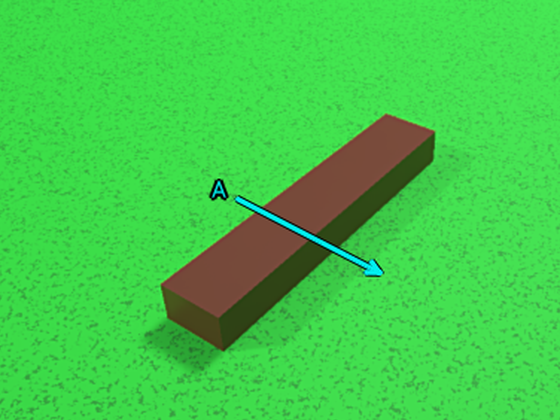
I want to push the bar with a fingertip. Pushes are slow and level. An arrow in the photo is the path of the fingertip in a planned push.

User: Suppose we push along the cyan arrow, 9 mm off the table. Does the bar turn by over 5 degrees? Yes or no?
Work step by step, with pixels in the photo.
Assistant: The push goes from [237, 199] to [379, 272].
In the photo, it goes mostly right.
The center of mass is at [318, 212].
The push's line passes below the center of mass.
Pushing right, below the center of mass, turns it counterclockwise.
Answer: Yes
